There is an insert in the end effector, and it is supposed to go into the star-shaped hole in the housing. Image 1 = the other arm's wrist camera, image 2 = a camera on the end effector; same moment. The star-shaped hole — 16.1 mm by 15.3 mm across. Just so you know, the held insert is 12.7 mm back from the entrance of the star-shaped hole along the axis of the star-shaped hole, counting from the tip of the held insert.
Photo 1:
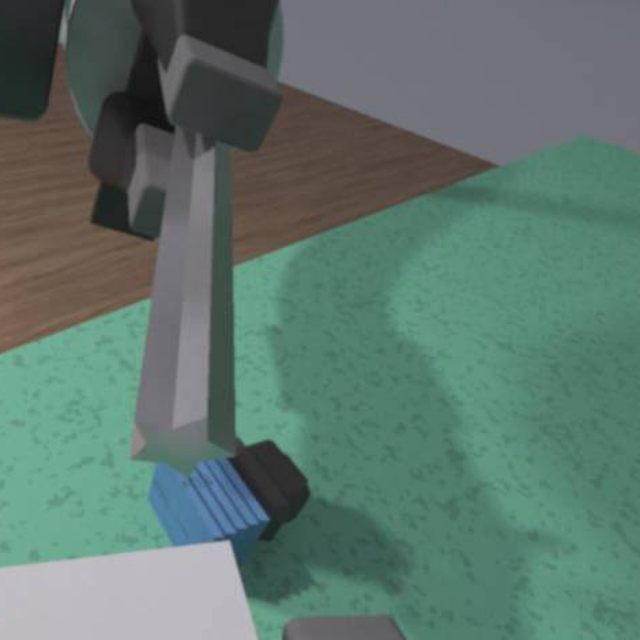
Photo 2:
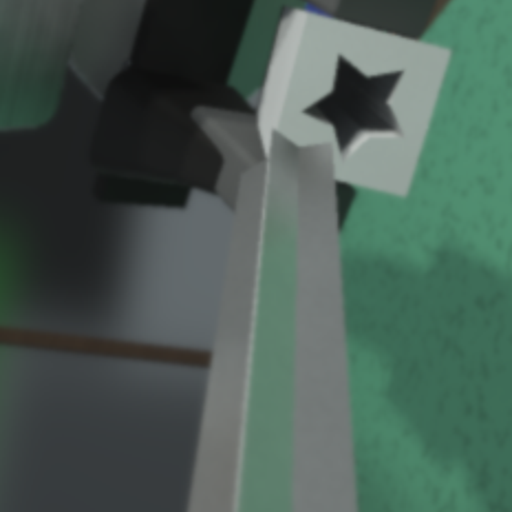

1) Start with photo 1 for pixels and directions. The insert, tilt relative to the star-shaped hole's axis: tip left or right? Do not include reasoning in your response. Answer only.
left
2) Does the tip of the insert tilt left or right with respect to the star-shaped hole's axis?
left
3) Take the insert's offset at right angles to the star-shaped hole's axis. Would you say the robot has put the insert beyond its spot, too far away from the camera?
No
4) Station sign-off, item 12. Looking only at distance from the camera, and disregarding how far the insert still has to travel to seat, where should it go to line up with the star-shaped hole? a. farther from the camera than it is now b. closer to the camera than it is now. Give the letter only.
a
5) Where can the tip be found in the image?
(178, 448)
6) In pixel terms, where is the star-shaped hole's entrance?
(112, 594)
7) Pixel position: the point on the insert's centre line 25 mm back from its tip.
(188, 307)
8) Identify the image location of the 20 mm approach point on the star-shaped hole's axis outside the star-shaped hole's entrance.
(94, 448)
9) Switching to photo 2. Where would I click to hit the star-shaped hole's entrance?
(358, 107)
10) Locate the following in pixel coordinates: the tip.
(291, 171)
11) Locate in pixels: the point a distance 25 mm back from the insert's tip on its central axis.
(288, 279)
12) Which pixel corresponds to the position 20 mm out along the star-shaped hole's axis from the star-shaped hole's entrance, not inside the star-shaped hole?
(385, 131)
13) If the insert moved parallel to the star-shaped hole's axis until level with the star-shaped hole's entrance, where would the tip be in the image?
(284, 152)
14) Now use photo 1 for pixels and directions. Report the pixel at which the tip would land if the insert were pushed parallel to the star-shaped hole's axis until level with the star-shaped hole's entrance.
(204, 551)
